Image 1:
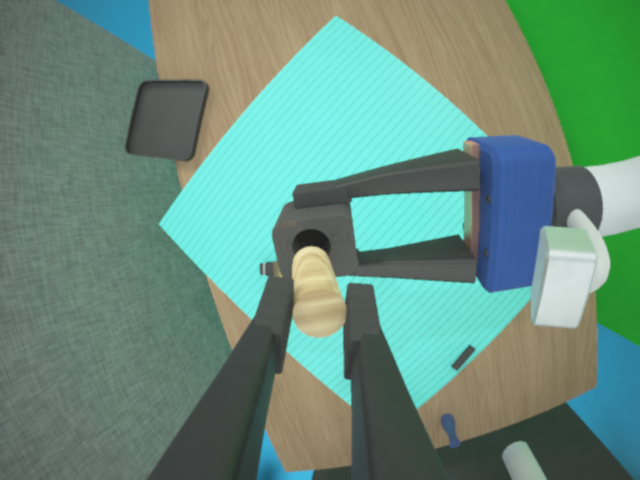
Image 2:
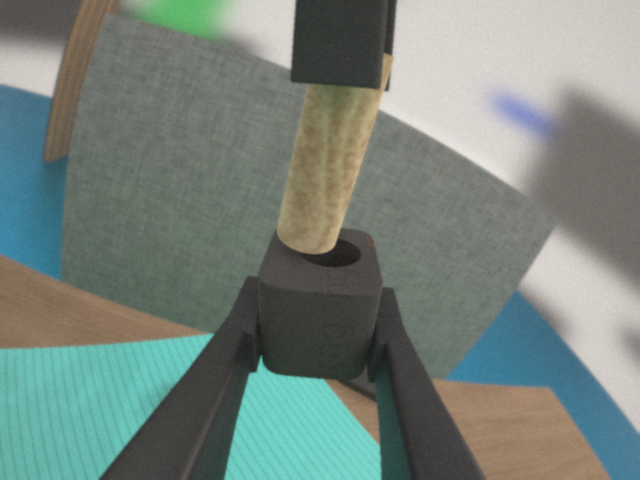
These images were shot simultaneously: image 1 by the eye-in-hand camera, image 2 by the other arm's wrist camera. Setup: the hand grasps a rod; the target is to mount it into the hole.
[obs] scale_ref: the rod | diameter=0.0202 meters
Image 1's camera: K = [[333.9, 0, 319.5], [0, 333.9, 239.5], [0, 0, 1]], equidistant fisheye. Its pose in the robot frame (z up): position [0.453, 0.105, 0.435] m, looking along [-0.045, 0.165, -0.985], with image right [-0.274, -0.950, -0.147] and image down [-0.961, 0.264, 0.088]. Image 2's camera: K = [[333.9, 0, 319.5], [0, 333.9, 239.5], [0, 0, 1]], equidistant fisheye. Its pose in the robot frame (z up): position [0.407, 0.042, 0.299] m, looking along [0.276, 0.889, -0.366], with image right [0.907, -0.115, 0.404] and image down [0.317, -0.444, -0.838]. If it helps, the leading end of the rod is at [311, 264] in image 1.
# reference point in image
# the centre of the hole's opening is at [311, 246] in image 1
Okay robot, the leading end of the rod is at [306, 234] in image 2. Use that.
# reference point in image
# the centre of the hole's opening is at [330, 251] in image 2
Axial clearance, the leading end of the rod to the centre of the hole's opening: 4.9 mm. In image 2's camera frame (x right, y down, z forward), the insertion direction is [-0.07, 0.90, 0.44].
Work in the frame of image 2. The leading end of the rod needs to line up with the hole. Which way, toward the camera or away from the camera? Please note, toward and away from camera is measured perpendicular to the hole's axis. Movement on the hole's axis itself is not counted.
toward

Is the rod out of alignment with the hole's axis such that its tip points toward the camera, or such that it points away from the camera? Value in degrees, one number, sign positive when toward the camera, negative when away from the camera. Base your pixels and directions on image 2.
-9

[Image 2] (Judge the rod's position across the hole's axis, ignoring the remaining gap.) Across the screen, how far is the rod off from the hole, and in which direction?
8.3 mm to the left

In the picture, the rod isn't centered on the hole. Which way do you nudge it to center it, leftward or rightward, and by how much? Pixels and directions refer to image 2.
Rightward, 8.3 mm

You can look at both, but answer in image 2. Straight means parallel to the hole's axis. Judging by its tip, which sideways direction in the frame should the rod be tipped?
Right
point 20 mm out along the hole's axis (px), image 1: [308, 264]
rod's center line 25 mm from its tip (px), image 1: [314, 280]
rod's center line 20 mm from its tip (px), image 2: [320, 182]
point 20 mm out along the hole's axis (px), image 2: [335, 195]
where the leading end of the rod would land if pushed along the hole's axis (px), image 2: [305, 247]
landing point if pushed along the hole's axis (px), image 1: [311, 260]

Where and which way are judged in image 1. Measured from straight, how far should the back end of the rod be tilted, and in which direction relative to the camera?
12°, away from the camera

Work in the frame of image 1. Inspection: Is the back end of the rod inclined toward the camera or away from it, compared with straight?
The back end is inclined 12° toward the camera.
